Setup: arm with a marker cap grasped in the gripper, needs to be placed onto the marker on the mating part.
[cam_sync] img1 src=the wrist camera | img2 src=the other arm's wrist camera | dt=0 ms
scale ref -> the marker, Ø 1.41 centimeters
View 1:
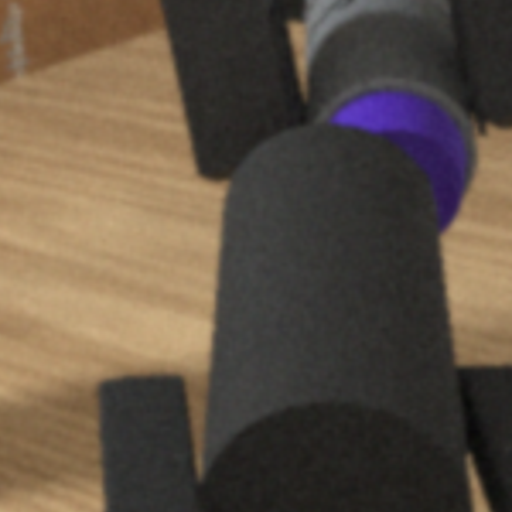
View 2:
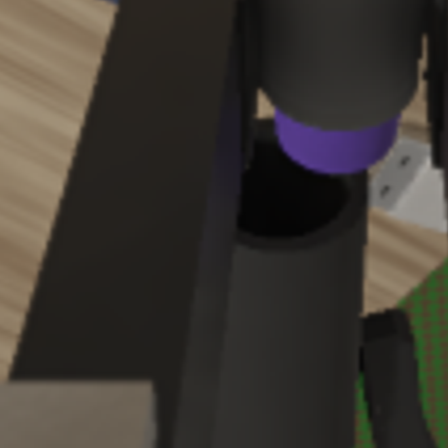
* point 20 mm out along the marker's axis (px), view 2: (331, 276)
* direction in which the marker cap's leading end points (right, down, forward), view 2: [0.03, -0.79, -0.61]
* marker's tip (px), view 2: (335, 159)

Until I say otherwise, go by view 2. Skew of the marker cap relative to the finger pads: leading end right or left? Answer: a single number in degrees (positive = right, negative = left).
7
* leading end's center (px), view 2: (279, 180)
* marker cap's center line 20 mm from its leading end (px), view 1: (330, 322)
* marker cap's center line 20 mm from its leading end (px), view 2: (279, 296)
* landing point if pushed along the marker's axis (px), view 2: (279, 169)
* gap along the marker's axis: 1.8 mm
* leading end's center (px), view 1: (328, 218)

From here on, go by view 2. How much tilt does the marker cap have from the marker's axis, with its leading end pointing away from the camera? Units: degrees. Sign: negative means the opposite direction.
0
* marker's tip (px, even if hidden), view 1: (396, 214)
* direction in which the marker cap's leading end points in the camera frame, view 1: [0.17, -0.35, 0.92]
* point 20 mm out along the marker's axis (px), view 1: (404, 316)

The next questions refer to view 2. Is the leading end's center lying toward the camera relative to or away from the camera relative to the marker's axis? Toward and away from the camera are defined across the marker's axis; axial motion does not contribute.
toward

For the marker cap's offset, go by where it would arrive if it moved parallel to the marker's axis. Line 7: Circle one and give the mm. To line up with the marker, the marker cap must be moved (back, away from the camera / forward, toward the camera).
Back, away from the camera, 1.5 mm
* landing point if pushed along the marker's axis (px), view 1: (328, 210)

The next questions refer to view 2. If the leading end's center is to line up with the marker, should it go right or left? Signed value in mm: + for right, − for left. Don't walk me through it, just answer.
5.9

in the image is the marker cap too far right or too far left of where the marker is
too far left

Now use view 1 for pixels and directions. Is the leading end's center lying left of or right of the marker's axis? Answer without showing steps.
left
